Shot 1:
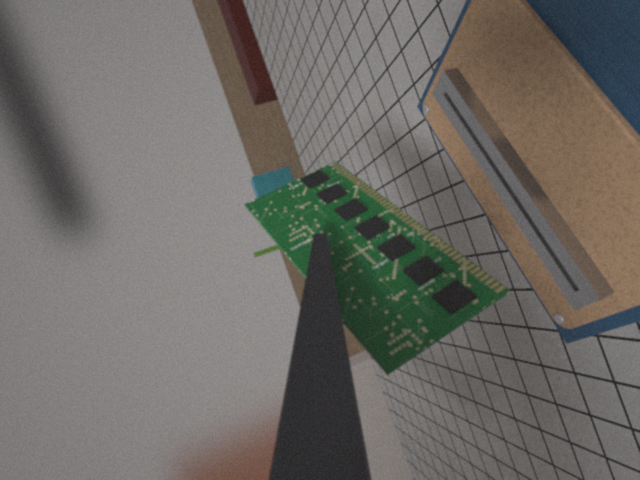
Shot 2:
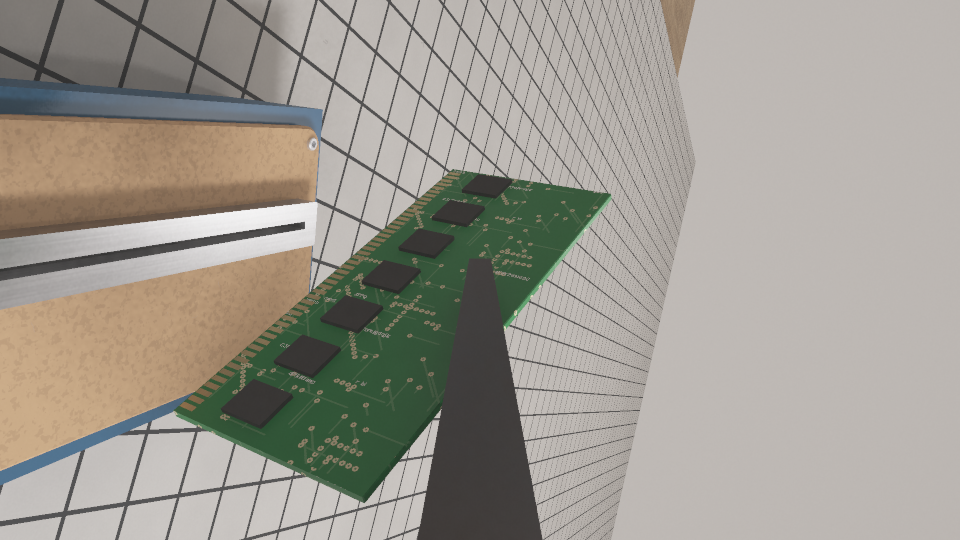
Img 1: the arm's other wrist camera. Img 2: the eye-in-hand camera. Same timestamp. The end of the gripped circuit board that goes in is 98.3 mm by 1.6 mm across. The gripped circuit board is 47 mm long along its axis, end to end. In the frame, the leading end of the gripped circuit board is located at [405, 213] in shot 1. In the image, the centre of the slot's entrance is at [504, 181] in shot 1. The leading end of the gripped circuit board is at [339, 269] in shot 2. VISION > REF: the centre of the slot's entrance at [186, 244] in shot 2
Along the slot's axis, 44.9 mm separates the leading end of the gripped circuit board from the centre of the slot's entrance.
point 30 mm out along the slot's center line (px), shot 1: [442, 203]
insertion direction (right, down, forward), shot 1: [0.91, -0.32, 0.26]
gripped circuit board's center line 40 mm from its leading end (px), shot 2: [484, 308]
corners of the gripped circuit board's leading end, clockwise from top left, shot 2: [182, 401], [447, 173], [448, 178], [186, 407]
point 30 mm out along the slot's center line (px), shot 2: [282, 267]
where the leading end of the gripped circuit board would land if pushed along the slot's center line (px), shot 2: [191, 236]
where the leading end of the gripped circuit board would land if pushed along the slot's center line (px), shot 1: [499, 181]
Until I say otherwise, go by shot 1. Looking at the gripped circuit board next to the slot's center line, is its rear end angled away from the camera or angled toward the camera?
toward
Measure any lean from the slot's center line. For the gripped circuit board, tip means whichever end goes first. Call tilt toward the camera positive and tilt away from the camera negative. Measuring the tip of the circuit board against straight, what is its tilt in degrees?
-2°
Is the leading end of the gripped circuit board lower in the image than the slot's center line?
no
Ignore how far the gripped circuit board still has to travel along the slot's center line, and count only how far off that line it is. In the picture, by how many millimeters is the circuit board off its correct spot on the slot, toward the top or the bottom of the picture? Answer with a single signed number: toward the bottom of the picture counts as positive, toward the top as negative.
-1 mm
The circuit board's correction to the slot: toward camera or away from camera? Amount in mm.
Toward camera, 2 mm.
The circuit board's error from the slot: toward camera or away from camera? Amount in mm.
Away from camera, 2 mm.
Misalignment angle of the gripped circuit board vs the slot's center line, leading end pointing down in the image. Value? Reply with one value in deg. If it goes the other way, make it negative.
-8
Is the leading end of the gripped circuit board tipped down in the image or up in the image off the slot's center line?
up
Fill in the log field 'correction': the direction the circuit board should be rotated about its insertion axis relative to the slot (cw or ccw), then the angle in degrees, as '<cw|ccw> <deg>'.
cw 27
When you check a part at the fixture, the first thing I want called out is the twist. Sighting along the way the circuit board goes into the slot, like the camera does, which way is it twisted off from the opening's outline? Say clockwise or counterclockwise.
counterclockwise
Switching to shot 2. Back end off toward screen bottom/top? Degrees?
Toward screen bottom, 2°
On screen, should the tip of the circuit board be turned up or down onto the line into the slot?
down
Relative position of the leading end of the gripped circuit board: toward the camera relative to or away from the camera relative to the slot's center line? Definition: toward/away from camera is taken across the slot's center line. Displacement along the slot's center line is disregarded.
away
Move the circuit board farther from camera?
No
